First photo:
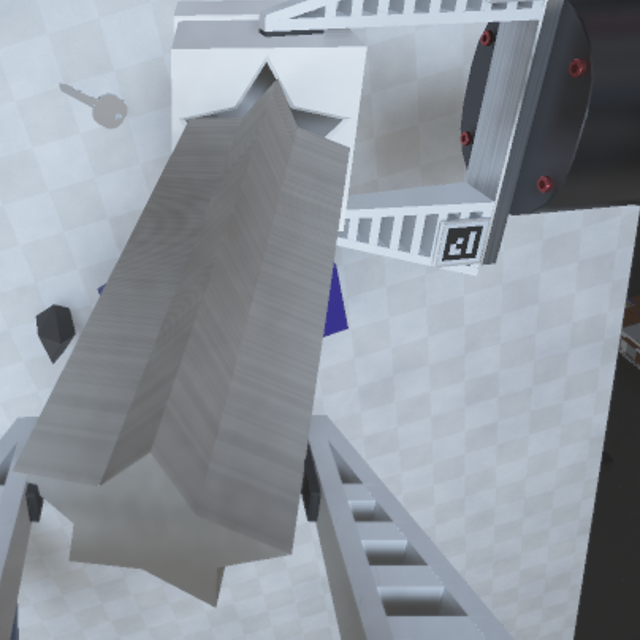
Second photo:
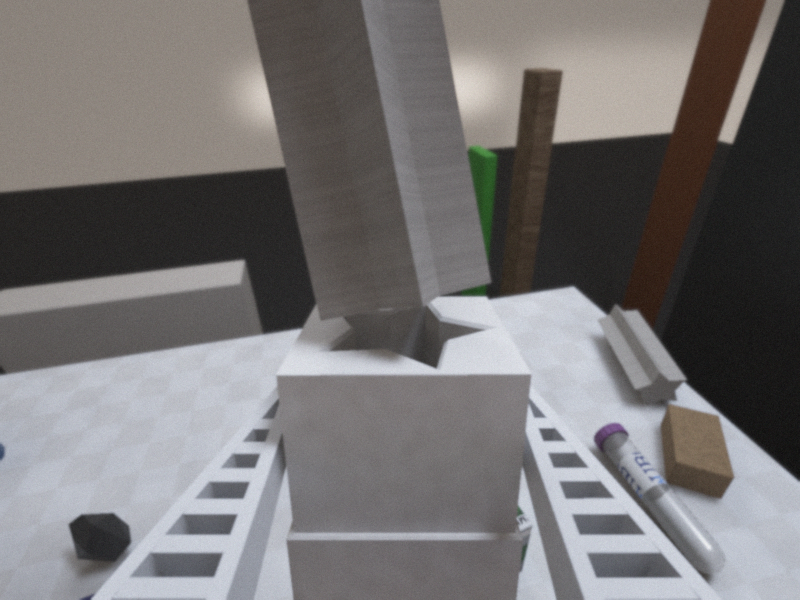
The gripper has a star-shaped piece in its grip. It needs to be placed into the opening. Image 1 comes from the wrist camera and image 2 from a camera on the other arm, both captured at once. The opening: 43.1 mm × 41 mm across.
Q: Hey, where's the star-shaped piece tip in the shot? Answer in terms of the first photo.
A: (264, 155)
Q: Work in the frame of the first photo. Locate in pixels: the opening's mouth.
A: (262, 145)
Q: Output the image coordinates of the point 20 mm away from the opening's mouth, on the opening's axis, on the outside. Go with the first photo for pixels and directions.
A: (267, 171)
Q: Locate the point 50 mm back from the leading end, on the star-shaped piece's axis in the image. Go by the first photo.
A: (226, 274)
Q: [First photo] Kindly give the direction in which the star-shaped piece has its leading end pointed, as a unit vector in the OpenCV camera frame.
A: [0.29, -0.64, 0.71]
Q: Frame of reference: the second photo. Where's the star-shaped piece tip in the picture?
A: (403, 299)
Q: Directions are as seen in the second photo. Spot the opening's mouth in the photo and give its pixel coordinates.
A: (403, 327)
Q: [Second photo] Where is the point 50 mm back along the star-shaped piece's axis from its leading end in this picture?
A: (361, 98)
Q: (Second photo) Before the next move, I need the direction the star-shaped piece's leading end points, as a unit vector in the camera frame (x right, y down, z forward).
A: [0.20, 0.97, 0.11]
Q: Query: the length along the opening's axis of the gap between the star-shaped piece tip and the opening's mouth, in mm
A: 7.8 mm
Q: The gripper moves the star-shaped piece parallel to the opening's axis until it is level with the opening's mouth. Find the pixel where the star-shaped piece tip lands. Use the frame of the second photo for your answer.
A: (403, 327)
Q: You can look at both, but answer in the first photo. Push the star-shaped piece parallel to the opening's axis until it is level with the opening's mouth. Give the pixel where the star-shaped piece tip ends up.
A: (262, 145)
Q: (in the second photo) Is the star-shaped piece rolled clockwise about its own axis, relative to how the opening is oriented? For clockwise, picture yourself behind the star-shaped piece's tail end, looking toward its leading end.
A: yes
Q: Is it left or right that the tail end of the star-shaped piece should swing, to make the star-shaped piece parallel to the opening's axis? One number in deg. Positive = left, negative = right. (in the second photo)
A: -11
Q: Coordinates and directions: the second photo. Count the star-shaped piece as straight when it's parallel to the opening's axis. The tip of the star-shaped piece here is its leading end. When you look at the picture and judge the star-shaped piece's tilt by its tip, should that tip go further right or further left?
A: The tip should go further left.
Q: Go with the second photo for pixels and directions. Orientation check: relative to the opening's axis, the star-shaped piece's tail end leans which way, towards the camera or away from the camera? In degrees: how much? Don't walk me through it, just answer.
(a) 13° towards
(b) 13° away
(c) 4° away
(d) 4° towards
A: b
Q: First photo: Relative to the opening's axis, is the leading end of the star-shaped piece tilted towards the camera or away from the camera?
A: towards
